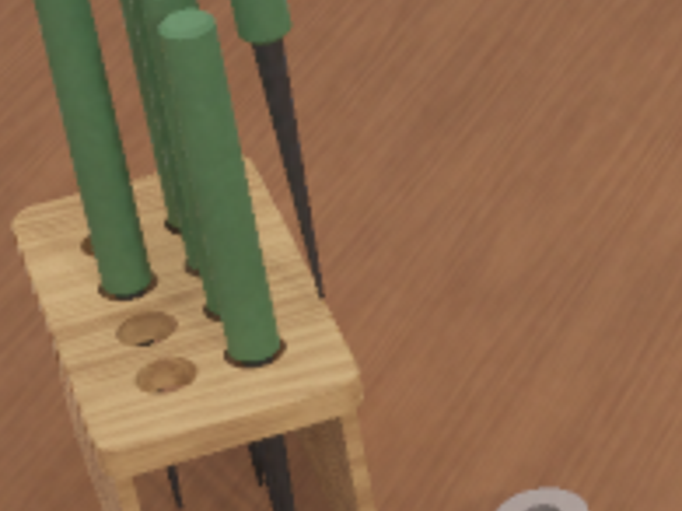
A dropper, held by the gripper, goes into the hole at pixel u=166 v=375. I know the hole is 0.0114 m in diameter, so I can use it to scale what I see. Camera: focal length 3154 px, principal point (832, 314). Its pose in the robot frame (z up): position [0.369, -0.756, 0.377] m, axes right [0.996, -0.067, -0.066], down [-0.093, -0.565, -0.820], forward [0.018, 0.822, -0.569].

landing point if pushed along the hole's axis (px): (323, 309)
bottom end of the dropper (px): (321, 297)

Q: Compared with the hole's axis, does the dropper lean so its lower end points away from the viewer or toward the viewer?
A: toward

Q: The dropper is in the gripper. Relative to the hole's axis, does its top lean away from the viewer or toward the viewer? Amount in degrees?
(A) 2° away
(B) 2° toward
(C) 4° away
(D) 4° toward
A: C

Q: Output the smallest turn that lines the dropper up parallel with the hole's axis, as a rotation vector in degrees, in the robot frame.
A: [4, 2, 0]

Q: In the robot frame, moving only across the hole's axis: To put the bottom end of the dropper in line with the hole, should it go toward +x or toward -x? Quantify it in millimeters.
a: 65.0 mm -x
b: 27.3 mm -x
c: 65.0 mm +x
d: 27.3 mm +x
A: b
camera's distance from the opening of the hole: 58.0 cm

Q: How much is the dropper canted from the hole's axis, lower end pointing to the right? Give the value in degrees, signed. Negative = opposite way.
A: 1

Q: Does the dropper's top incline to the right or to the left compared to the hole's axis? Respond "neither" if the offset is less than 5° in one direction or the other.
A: neither
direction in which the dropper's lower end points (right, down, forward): [0.10, 0.86, 0.51]
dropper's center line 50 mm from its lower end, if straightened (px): (276, 61)

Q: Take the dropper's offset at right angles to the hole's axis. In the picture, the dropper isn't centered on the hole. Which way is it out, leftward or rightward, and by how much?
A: Rightward, 30.0 mm

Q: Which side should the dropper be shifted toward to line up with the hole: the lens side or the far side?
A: the lens side

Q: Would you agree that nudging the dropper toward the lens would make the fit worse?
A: No

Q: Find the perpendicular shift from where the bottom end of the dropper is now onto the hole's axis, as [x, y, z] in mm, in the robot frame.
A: [-27.3, -16.6, 0.0]
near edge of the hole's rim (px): (169, 393)
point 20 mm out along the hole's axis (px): (145, 283)
